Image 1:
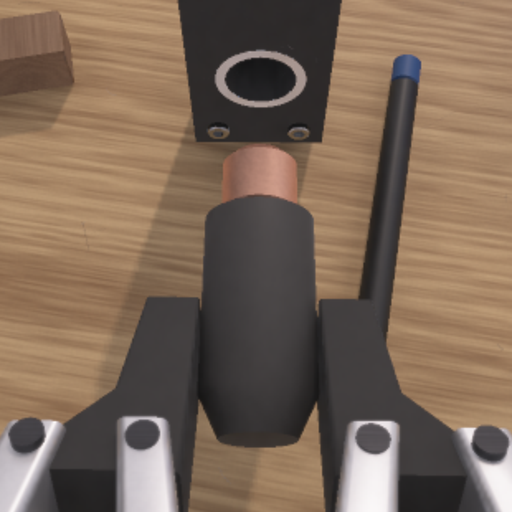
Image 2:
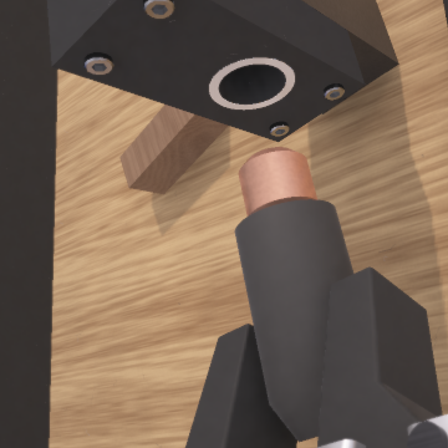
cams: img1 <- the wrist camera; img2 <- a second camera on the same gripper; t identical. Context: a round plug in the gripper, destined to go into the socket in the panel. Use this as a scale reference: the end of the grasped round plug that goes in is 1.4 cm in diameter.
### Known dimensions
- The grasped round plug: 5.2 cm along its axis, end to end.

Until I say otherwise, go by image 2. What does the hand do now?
It's lined up and straight, so push it straight in.
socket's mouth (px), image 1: [260, 80]
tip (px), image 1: [259, 157]
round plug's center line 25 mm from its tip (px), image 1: [259, 279]
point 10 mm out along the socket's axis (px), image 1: [260, 121]
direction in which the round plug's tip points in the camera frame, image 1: [0.01, -0.88, 0.48]
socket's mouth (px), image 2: [252, 85]
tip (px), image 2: [271, 159]
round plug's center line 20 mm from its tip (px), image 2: [293, 251]
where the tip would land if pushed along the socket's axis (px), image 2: [253, 85]
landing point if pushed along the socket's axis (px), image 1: [260, 80]
